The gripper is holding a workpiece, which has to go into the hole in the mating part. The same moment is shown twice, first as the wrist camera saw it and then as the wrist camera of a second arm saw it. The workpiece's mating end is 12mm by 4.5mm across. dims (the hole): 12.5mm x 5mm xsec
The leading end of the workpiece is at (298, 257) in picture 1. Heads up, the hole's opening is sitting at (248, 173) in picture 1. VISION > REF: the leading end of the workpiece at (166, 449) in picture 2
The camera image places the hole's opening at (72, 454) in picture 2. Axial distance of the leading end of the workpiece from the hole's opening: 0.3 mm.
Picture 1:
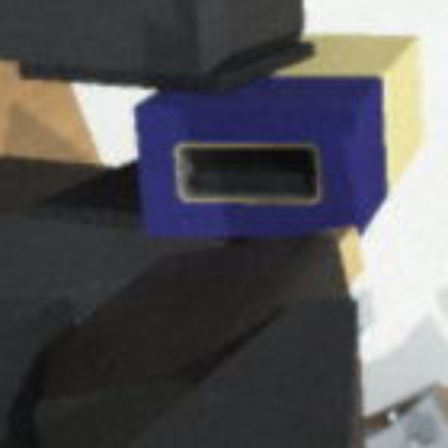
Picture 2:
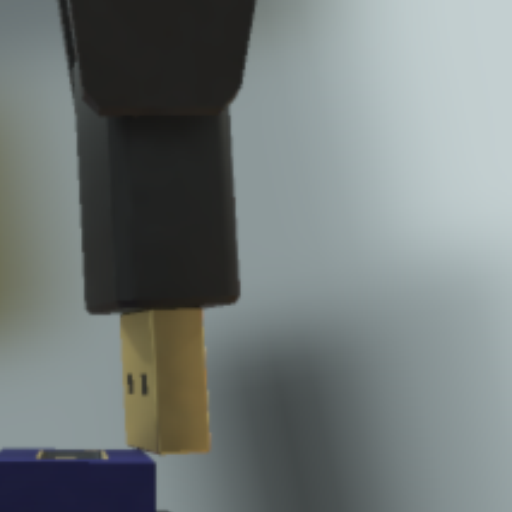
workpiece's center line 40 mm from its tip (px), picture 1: (127, 436)
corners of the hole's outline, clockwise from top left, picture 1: (178, 146), (314, 147), (318, 199), (182, 198)
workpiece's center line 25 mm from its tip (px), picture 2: (150, 160)
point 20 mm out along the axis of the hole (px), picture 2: (72, 215)
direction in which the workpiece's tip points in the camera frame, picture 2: [0.04, 1.00, -0.07]
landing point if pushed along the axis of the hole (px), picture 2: (166, 453)
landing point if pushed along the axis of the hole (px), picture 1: (299, 255)
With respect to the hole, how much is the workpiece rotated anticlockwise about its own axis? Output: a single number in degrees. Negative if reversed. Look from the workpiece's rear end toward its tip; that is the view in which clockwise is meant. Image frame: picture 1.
10
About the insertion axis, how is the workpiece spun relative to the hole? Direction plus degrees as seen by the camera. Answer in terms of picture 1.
CCW 10°
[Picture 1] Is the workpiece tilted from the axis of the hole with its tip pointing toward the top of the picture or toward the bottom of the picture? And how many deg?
down, 3°
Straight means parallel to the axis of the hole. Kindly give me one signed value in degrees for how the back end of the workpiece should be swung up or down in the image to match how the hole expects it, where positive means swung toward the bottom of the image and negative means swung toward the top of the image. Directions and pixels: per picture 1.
+3°
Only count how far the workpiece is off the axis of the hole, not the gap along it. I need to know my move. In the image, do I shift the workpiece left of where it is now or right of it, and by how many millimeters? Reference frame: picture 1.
Left of it, 4.1 mm
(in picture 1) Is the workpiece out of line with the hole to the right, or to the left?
right
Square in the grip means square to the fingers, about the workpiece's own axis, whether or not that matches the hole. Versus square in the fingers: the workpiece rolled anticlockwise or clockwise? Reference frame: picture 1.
anticlockwise
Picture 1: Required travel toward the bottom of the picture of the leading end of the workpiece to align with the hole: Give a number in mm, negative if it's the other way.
-8.1
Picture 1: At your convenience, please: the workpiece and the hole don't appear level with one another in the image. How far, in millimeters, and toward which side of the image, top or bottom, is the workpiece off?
Toward the bottom, 8.1 mm
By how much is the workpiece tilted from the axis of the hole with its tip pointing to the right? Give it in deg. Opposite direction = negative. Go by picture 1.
1
